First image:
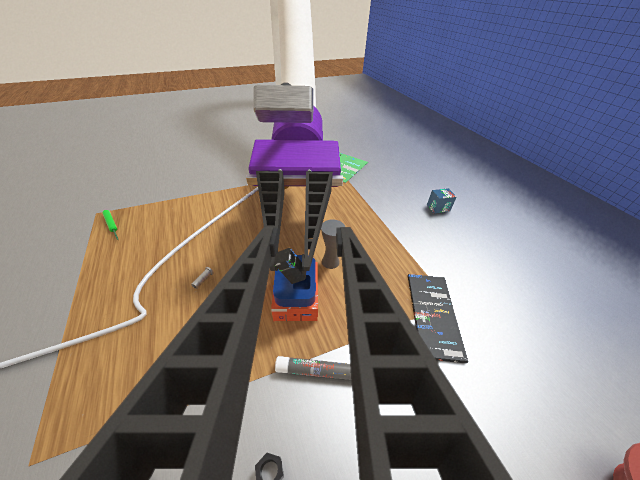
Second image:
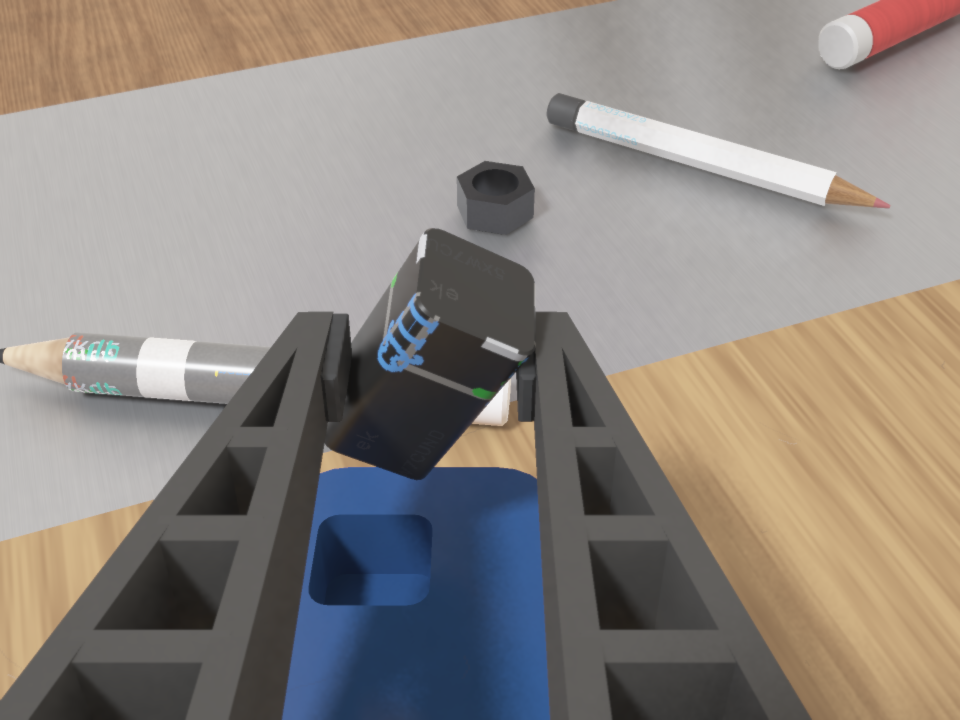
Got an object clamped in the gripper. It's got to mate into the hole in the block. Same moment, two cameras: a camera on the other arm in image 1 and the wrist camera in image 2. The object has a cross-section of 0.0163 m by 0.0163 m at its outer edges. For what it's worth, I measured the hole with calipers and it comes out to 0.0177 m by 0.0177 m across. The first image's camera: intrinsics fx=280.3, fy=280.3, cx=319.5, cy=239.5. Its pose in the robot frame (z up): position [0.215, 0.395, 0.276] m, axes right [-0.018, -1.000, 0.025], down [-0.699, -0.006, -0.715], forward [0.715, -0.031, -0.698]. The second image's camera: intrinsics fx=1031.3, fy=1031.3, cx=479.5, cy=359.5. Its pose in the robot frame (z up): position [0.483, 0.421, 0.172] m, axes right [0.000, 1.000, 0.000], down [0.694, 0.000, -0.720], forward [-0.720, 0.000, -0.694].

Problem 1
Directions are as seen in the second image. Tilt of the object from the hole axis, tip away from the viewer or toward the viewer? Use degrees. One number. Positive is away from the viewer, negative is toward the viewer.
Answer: 14
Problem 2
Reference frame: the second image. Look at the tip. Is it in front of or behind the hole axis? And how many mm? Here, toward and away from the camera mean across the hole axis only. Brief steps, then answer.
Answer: The second image: tip at (379, 421), hole at (372, 557)
The first image: tip at (298, 275), hole at (301, 282)
Let g be the gap along the axis, d the offset away from the second image's camera, and s the offset to the right in the second image
s ≈ 2.8 mm
In the second image it looks 18.8 mm out along the axis: 0.66 g + 0.75 d - 0.01 s = 18.8
In the first image it looks 6.2 mm out along the axis: 0.52 g - 0.85 d - 0.07 s = 6.2
Solving: g = 21.9 mm, d = 5.9 mm
Answer: 5.9 mm behind
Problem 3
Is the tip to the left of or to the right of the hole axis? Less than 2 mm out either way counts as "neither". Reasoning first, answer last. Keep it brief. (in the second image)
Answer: Tip at (379, 421), hole at (372, 557)
Gap along the axis ≈ 21.8 mm
Pushed straight in, it lands at (387, 527)
Its miss has a component of 18.3 px to the right
Scale that way ≈ 6.59 px/mm
Offset = 18.3 / 6.59 = 2.8 mm
Answer: Right
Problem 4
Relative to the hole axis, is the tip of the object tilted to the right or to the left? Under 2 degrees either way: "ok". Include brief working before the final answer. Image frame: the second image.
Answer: Tip at (379, 421)
20 mm back along its center line: (444, 336)
If it were straight, that would be at (370, 306)
The difference has a component of 70.4 px to the right
At about 7.72 px/mm, that's 70.4 / 7.72 = 9.1 mm
Its tail end leans asin(9.1 / 20) = 27° that way, so its tip points to the left
Answer: Left
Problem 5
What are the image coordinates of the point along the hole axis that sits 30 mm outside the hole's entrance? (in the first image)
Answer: (300, 265)
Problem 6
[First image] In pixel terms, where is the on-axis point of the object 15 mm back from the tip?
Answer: (290, 266)
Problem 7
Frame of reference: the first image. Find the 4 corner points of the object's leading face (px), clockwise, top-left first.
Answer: (292, 271), (306, 266), (305, 279), (290, 284)
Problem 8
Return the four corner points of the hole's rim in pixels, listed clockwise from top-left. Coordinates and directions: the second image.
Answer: (320, 514), (433, 514), (428, 605), (305, 605)
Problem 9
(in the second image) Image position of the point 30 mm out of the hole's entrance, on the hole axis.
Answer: (357, 406)
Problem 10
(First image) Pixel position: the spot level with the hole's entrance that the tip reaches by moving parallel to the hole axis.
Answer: (299, 287)
